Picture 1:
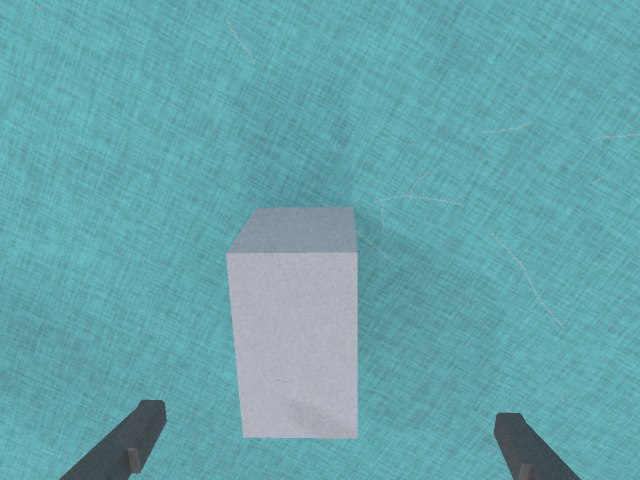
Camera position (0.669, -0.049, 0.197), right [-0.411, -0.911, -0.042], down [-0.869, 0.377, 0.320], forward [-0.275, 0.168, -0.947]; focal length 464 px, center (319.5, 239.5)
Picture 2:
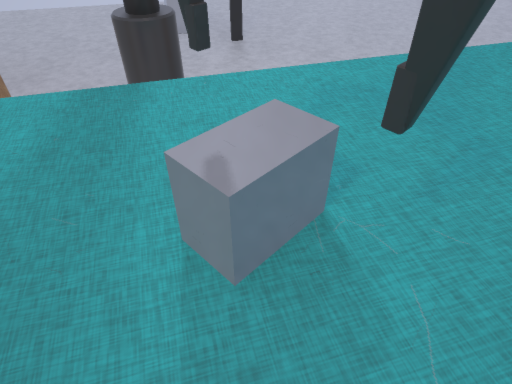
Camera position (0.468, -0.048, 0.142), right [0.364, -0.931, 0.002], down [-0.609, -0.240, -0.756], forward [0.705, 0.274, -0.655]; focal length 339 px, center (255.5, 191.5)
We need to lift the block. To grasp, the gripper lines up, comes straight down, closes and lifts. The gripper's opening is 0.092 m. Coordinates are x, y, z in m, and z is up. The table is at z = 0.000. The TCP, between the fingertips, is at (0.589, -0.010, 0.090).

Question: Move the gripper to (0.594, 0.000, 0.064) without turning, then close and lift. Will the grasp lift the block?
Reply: No

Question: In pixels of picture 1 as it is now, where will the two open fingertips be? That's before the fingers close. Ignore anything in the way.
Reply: (161, 357) and (435, 366)
